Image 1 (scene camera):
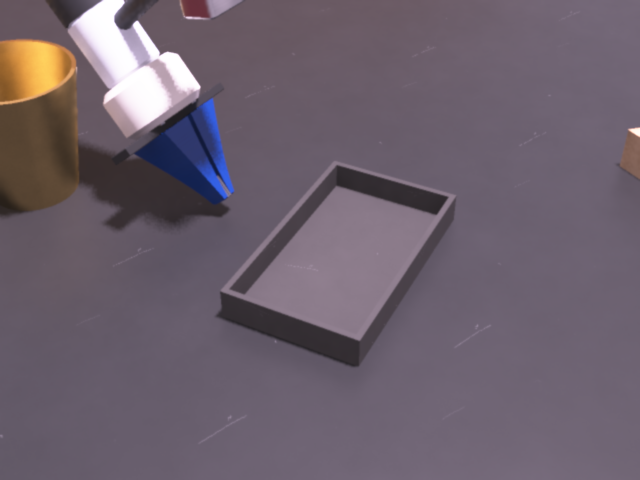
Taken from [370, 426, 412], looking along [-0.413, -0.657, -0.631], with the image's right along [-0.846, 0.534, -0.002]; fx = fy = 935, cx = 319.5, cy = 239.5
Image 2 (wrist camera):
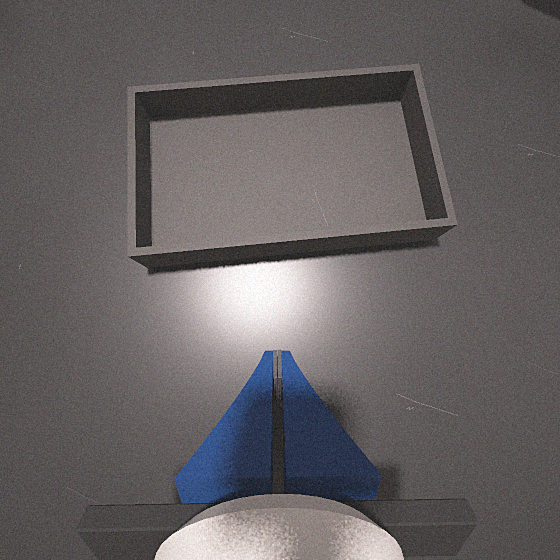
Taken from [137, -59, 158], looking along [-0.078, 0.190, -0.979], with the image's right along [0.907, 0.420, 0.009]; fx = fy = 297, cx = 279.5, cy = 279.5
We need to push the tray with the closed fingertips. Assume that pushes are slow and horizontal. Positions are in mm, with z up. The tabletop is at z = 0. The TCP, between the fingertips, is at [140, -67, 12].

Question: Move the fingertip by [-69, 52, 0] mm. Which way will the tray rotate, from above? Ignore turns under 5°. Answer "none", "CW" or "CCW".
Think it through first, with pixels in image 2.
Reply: The push goes from [277, 360] to [201, 210].
In image 2, it goes mostly up.
The center of mass is at [284, 169]. Projected to the push's height, it's at [284, 163].
The push's line passes left of the center of mass.
Pushing up, left of the center of mass, turns it clockwise.
Answer: CW
